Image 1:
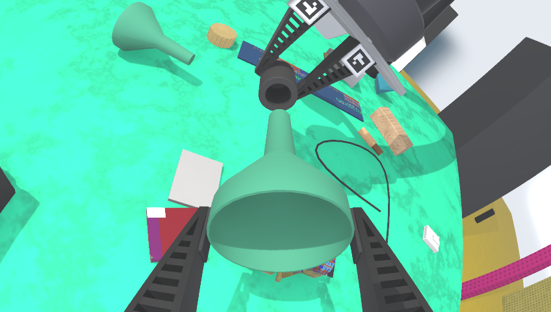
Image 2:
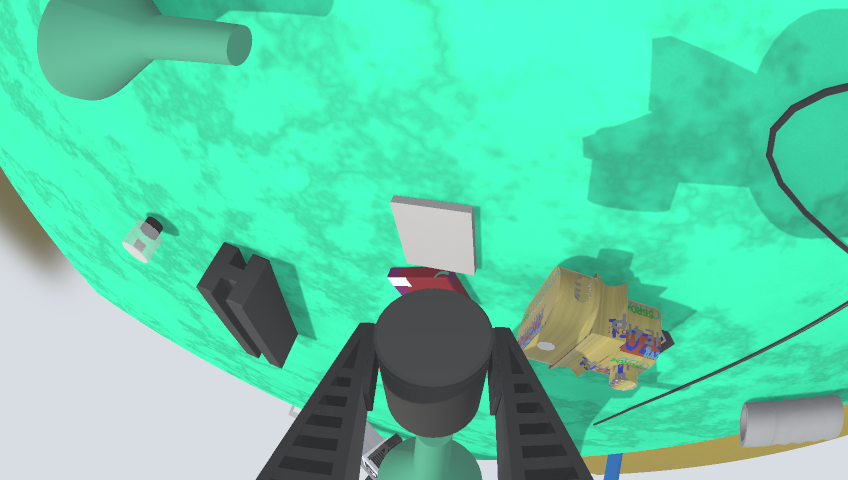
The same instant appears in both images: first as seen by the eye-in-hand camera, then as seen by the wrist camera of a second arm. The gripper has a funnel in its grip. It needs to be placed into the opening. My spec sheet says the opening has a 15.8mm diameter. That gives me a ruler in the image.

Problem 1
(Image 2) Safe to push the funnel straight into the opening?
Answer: Yes. It's lined up and straight, so push it straight in.
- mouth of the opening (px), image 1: (278,95)
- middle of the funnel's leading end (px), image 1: (279,118)
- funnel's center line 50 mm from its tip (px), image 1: (280,186)
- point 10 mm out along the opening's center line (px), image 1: (278,103)
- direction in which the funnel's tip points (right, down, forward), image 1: [0.00, -0.64, 0.77]
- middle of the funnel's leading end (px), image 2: (434,430)
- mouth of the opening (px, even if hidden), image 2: (433,395)
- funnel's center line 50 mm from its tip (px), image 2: (430,473)
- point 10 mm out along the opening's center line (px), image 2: (433,410)
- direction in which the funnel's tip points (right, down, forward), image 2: [0.02, -0.74, -0.67]
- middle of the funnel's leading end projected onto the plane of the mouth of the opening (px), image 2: (435,395)
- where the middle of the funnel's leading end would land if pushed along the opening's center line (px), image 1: (278,95)
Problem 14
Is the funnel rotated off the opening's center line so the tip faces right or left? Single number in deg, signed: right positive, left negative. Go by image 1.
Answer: 0
